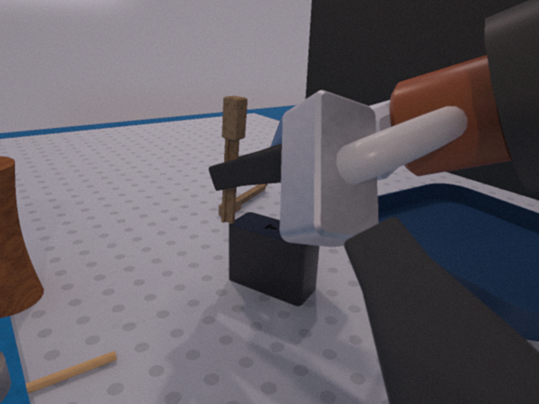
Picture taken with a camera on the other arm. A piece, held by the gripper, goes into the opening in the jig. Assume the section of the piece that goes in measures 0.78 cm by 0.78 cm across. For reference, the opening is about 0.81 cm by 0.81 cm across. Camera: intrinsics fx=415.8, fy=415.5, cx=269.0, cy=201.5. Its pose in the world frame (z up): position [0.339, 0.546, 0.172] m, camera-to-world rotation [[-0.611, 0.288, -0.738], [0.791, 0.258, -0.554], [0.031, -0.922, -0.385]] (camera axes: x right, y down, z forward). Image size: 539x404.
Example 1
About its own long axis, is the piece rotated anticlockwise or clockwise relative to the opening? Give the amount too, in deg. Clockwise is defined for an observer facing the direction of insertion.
Can't tell exactly from this view: somewhere between 32.0° clockwise and 10.0° anticlockwise. A closer look or another angle would help.
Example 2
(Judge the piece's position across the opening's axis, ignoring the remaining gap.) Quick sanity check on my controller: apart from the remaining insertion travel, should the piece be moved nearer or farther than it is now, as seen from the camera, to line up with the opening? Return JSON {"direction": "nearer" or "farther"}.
{"direction": "nearer"}
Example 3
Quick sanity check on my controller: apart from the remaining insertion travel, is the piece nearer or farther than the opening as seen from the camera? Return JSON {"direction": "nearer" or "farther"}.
{"direction": "farther"}
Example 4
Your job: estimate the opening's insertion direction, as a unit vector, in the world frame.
[0.00, 0.00, -1.00]
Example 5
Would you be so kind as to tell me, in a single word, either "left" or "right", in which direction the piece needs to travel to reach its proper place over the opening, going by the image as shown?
right
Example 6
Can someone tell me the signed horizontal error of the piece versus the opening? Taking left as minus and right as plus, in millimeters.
-29.7 mm
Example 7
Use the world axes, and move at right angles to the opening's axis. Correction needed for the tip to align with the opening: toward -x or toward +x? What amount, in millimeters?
15.0 mm -x
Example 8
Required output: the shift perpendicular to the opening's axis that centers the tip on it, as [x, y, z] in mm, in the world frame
[-15.0, 26.1, 0.0]
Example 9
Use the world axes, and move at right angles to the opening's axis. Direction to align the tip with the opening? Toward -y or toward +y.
+y
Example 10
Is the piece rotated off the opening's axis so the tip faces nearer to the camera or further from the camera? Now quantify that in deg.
1.0° nearer
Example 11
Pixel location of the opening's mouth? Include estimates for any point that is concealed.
[271, 227]
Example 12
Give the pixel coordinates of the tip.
[228, 222]
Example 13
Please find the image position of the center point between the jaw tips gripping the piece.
[224, 174]
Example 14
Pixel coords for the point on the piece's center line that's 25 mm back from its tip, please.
[230, 188]
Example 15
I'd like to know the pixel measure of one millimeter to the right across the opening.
1.4
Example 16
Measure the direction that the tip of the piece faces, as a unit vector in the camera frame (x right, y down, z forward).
[-0.09, 0.93, 0.37]
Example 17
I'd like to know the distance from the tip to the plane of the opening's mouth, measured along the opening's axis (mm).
1.3
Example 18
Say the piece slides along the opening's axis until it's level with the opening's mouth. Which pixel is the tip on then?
[228, 223]
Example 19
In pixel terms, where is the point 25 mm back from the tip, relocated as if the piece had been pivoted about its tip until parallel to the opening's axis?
[228, 188]
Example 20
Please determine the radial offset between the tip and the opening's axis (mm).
30.1
